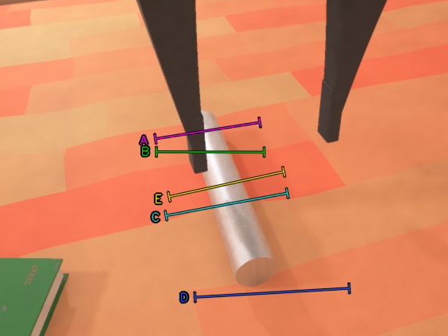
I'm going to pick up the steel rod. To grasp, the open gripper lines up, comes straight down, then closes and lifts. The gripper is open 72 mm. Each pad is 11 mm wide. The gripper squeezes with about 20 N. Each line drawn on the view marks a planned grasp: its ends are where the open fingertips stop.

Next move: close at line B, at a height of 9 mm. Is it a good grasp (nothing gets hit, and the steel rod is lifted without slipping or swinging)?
No
